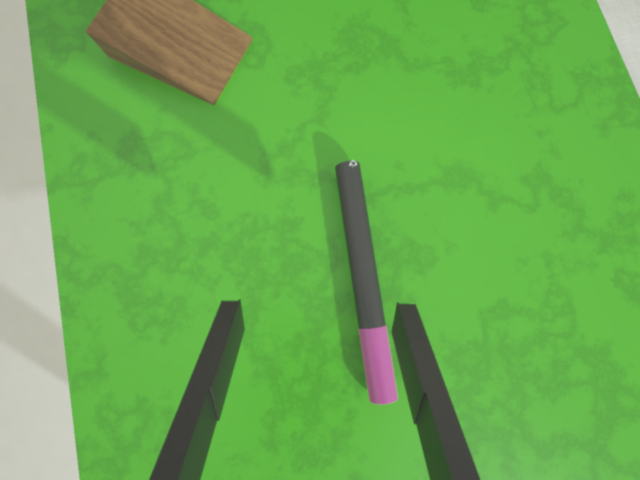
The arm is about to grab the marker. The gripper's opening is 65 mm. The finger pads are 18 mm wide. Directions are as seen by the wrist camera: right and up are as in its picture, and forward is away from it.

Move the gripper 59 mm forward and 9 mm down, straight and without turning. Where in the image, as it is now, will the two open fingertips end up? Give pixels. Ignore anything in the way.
[265, 307] and [370, 309]

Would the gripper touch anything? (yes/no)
yes

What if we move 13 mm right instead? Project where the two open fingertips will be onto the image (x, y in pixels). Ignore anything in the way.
[274, 314] and [425, 317]

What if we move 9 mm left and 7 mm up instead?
[221, 299] and [372, 302]

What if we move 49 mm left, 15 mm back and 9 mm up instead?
[105, 298] and [274, 302]

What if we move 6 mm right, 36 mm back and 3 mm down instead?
[235, 348] and [439, 352]
